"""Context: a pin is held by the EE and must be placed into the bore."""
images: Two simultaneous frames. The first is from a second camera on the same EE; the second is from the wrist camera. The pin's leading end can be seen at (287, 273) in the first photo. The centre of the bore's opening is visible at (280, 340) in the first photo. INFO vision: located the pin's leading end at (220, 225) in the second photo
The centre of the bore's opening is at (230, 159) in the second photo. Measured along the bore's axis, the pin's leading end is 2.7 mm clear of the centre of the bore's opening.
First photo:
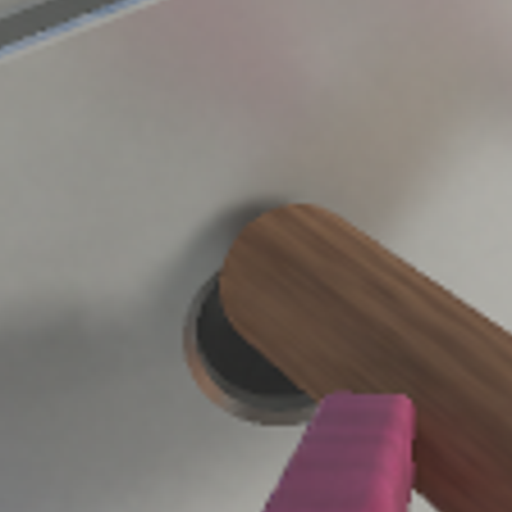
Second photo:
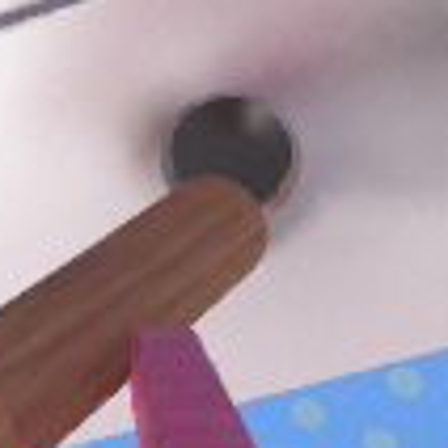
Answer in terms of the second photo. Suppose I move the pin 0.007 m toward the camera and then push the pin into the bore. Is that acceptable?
No. Tilt the pin's tail end 20° right, pivoting on its leading end. Then make that move, and guide it straight in.
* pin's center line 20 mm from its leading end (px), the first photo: (401, 363)
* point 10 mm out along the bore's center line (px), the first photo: (285, 390)
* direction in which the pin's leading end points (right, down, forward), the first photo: [-0.50, -0.37, 0.78]
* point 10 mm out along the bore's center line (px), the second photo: (228, 188)
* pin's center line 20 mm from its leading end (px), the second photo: (138, 288)
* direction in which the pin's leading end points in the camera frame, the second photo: [0.50, -0.38, 0.78]
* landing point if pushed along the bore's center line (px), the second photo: (221, 217)
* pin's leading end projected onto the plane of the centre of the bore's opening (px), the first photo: (286, 261)

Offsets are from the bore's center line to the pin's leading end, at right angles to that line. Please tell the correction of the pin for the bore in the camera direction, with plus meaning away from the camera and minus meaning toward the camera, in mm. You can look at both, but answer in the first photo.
+6 mm

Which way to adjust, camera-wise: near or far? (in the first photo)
Far.

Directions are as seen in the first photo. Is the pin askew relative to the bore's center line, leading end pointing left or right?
left

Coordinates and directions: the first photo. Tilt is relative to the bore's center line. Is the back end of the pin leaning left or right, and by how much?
Right, 20°
